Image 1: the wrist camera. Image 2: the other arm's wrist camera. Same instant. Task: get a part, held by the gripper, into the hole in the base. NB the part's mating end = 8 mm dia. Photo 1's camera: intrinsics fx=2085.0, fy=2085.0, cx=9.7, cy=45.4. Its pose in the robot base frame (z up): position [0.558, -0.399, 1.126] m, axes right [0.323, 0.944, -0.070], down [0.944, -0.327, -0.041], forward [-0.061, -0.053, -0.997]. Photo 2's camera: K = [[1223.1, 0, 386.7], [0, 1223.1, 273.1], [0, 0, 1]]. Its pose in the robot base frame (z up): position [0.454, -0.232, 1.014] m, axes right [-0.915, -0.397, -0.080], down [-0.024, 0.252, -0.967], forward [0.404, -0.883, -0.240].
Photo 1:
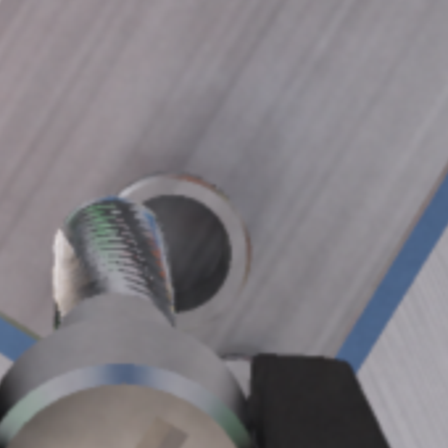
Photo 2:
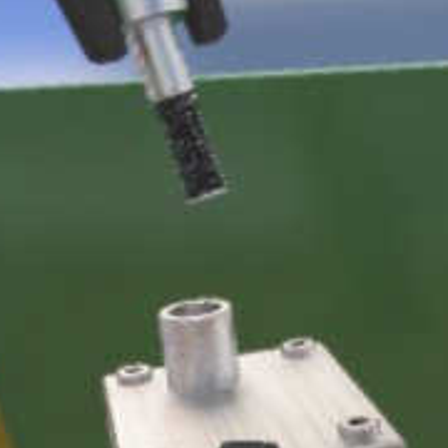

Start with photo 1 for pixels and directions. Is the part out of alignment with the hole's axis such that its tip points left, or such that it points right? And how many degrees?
Left, 2 deg
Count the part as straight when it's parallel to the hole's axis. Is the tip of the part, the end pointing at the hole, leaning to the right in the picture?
No
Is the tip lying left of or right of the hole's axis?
Left
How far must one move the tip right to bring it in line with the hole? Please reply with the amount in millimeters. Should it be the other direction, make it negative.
4.4
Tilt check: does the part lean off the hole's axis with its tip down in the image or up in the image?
Up
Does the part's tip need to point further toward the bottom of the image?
Yes
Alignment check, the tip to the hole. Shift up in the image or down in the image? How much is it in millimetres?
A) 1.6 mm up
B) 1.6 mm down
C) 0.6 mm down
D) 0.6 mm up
B
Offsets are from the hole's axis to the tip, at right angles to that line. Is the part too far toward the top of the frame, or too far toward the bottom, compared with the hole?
Too far toward the top
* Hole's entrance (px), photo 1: [172, 253]
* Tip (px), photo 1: [111, 246]
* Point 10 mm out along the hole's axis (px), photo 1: [173, 261]
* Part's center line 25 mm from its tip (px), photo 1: [117, 400]
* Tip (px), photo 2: [208, 198]
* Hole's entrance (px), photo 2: [195, 309]
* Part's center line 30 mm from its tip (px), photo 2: [148, 27]
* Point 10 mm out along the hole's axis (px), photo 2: [188, 252]
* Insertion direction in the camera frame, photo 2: [0.08, 0.97, 0.24]
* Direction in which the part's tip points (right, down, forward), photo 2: [0.33, 0.94, 0.05]
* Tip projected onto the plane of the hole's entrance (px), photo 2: [220, 304]
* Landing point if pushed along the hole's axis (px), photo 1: [116, 233]
